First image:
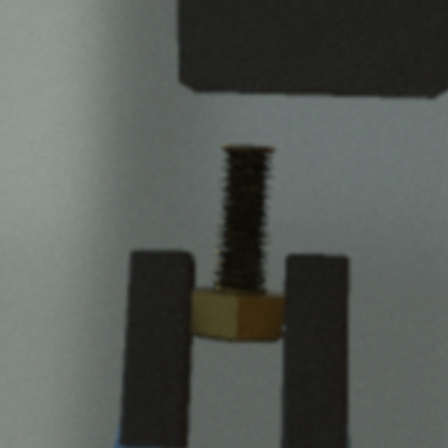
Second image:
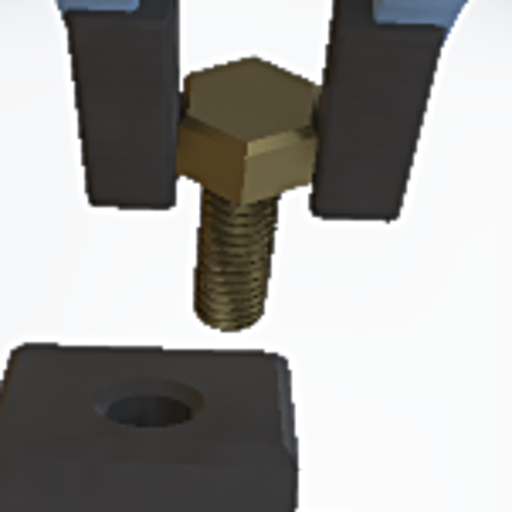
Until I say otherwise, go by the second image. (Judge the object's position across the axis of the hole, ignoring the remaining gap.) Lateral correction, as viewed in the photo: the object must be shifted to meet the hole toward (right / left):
Left

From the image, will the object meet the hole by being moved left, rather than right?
Yes

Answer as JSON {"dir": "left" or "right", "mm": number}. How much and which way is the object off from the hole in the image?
{"dir": "right", "mm": 8.1}

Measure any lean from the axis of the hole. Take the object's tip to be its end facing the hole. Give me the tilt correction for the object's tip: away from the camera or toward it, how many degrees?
Toward the camera, 23.3°

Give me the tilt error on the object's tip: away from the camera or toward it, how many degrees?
Away from the camera, 23.3°

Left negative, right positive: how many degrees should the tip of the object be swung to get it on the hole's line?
1.7°

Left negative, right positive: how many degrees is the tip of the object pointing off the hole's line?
-1.7°

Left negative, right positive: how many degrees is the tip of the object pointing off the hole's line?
-1.7°
